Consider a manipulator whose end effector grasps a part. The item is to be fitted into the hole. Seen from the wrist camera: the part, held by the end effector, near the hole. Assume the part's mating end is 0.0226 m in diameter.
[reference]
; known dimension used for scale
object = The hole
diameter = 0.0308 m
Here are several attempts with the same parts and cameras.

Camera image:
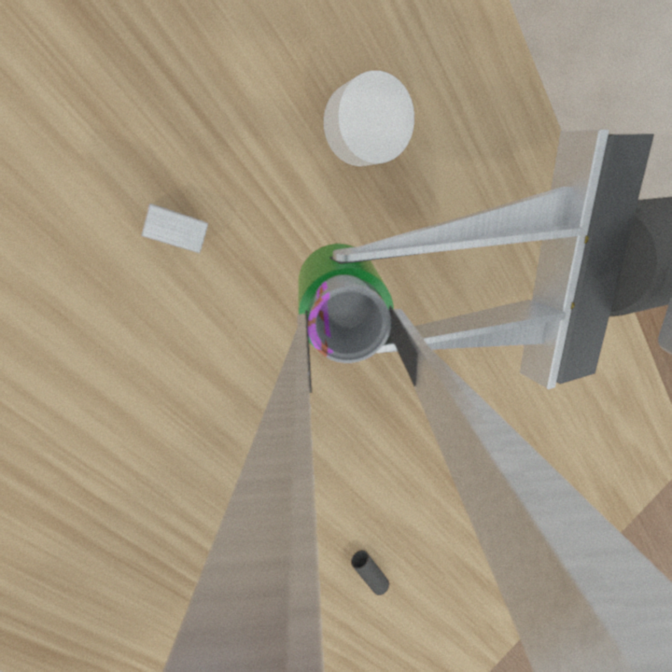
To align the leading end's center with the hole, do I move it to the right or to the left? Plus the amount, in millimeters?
0.0 mm
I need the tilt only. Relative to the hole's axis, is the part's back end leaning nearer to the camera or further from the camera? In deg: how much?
0.0°
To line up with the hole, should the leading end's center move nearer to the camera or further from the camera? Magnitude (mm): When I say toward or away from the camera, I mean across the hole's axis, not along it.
further, 6.0 mm
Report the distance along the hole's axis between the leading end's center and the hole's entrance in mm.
3.0 mm

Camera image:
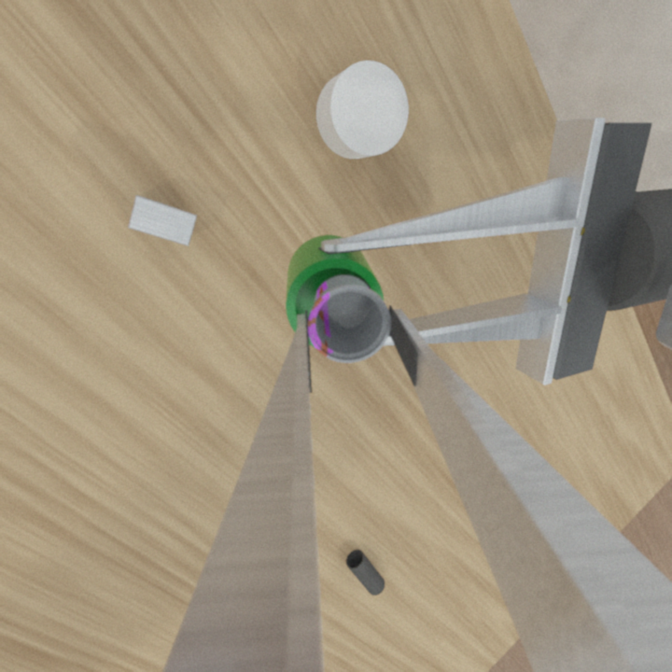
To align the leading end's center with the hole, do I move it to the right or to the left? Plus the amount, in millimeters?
left, 3.3 mm
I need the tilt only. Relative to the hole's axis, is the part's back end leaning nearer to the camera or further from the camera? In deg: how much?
0.0°
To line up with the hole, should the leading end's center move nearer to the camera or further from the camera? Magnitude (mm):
further, 0.4 mm
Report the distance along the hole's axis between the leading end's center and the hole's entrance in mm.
0.2 mm

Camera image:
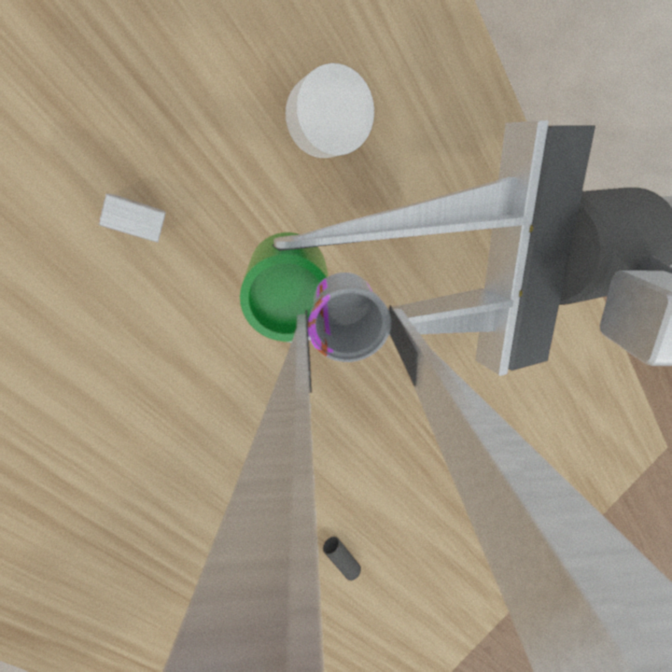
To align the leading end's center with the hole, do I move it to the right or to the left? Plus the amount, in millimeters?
left, 22.2 mm
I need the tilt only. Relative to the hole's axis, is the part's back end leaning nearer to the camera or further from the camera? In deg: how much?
further, 4.0°
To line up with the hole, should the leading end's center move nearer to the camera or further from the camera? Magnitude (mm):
further, 2.2 mm
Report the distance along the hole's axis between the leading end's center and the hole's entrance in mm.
12.7 mm

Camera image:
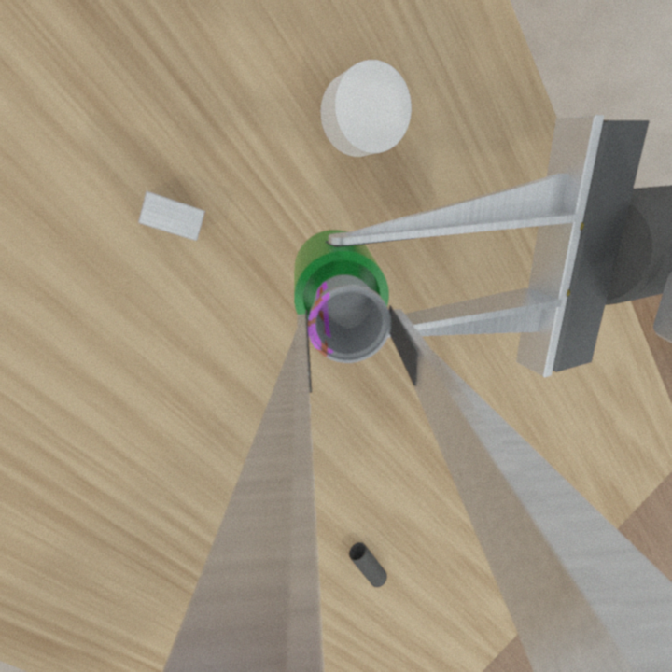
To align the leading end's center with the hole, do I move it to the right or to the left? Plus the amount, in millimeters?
0.0 mm
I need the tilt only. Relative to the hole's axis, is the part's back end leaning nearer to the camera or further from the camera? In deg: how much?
0.0°
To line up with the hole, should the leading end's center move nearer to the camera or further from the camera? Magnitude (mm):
0.0 mm
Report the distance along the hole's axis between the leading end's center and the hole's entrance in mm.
6.3 mm

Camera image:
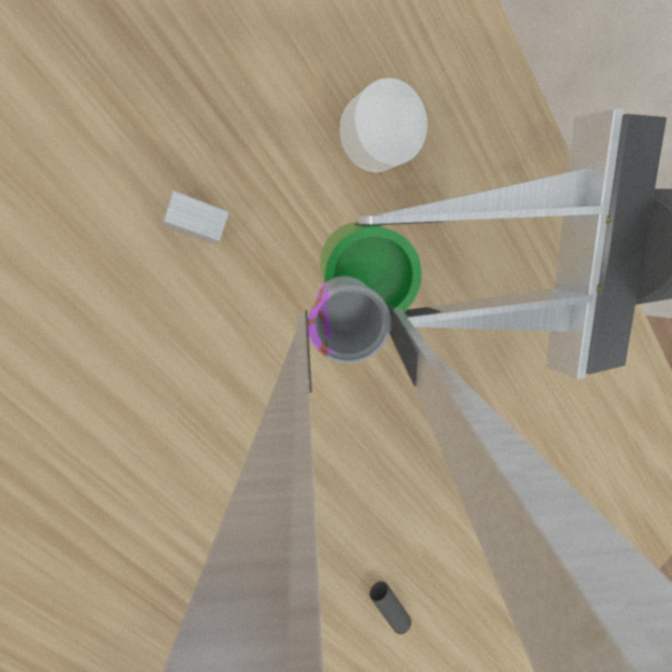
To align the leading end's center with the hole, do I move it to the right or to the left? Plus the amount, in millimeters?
right, 11.9 mm
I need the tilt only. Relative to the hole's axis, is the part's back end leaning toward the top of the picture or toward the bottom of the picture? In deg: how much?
down, 5.3°
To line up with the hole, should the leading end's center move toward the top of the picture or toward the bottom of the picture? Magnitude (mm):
up, 10.1 mm
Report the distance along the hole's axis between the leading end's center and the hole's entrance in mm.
Hard to tell when looking along the axis: about 0 to 6 mm. A look from the side would settle it.

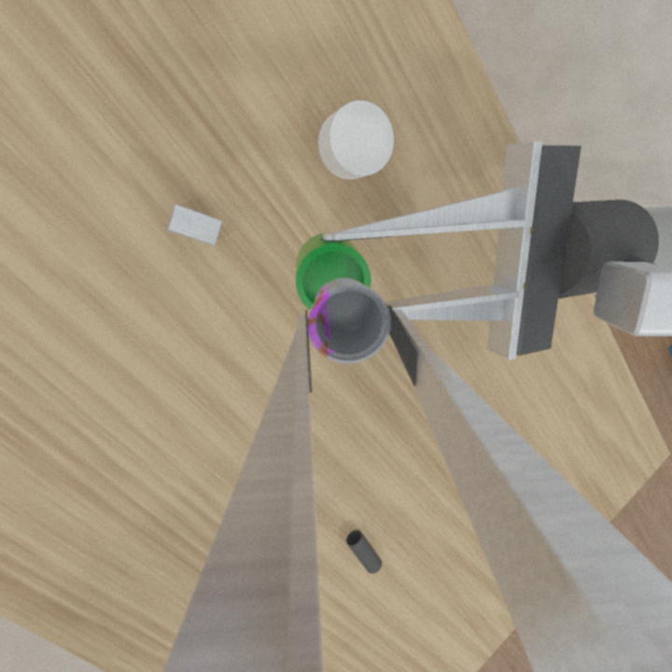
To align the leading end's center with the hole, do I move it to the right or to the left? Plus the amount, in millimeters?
right, 0.1 mm
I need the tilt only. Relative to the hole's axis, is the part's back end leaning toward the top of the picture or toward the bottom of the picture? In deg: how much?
up, 0.1°
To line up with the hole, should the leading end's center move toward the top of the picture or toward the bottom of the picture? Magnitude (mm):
down, 2.7 mm
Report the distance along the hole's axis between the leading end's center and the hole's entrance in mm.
Hard to tell when looking along the axis: about 33 to 56 mm. A look from the side would settle it.

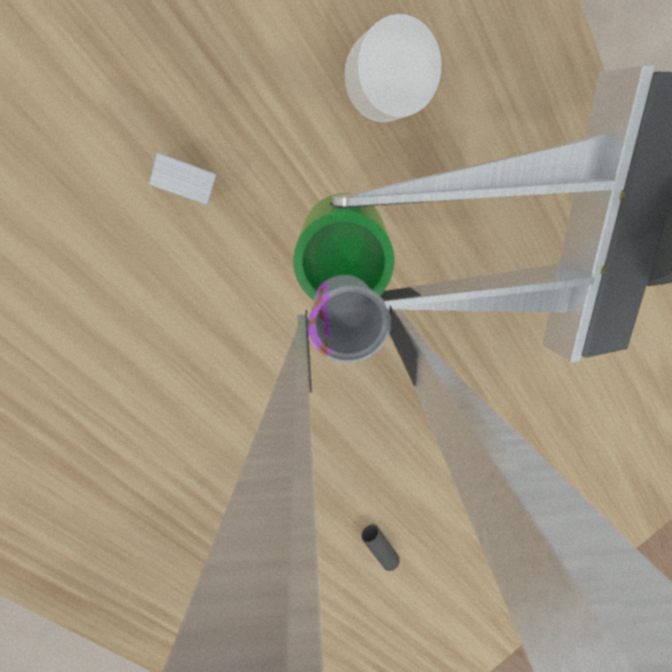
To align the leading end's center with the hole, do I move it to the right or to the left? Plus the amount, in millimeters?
right, 0.1 mm
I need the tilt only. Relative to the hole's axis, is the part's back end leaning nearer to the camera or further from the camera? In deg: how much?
nearer, 1.9°
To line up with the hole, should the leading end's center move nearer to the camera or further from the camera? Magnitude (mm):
nearer, 15.3 mm
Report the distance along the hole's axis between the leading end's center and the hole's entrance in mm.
2.1 mm

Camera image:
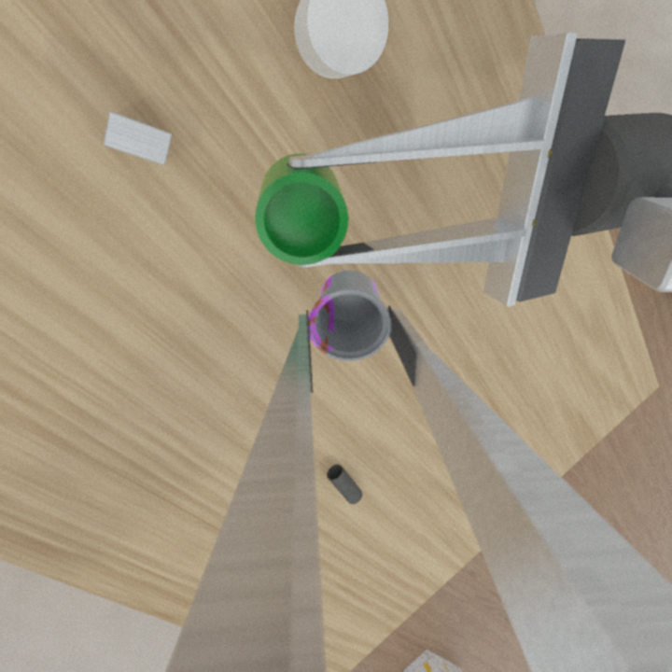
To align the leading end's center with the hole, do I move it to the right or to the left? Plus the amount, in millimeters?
left, 13.3 mm
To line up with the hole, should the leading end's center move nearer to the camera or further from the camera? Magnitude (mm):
nearer, 23.6 mm
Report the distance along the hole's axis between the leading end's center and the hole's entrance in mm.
26.7 mm
